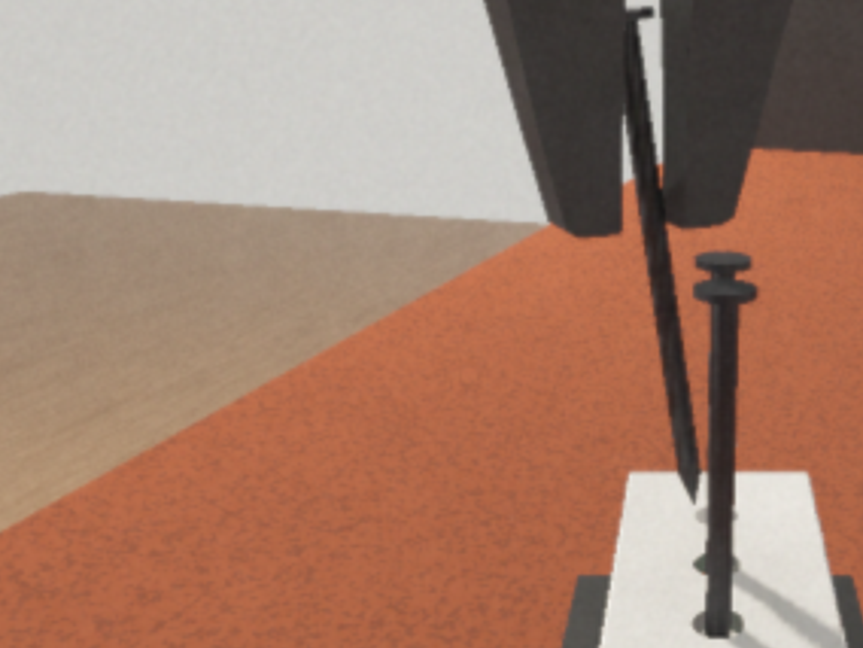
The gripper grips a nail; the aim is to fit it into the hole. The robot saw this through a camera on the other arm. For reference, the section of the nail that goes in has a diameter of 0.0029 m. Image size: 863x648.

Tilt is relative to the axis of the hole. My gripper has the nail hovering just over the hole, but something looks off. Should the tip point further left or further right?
Further left.

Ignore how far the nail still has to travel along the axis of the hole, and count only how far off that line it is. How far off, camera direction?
8.8 mm too close to the camera.

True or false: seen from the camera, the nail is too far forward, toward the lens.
True

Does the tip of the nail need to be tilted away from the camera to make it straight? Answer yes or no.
no

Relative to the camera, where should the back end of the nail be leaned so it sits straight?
Away from the camera

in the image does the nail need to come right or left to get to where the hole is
right
